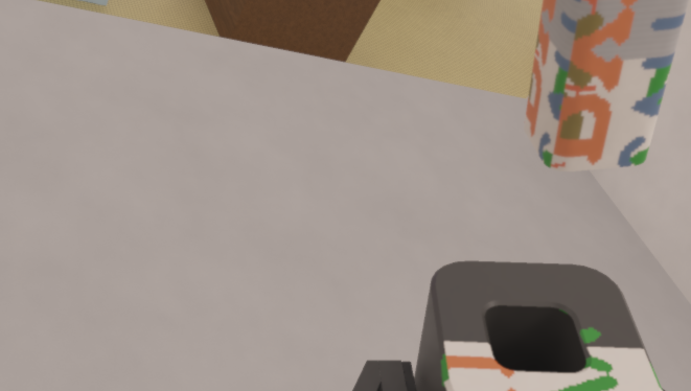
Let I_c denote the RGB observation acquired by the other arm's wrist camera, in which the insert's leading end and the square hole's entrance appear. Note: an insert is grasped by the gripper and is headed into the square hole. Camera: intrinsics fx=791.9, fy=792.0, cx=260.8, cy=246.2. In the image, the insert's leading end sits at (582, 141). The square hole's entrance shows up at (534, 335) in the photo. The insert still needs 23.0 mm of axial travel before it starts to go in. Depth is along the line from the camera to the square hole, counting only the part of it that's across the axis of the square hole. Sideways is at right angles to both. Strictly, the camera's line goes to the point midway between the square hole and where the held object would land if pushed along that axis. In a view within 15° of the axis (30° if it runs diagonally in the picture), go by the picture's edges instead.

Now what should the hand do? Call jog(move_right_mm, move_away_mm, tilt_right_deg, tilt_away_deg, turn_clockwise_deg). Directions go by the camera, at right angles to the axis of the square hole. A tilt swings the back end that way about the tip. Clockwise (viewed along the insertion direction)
jog(1.0, -2.7, 4, 0, 6)
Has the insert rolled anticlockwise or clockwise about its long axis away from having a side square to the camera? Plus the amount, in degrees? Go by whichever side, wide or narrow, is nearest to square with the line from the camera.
Anticlockwise, 25.3°
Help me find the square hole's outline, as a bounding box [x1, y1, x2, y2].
[482, 302, 592, 371]
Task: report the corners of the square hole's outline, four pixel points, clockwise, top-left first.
(482, 302), (570, 305), (592, 371), (496, 367)
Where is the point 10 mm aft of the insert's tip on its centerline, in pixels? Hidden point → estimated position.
(603, 40)
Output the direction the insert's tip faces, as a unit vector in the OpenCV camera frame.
[0.08, 0.77, 0.63]
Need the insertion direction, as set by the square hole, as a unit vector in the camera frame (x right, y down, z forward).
[0.01, 0.76, 0.65]
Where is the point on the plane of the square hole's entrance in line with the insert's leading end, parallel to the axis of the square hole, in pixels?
(530, 316)
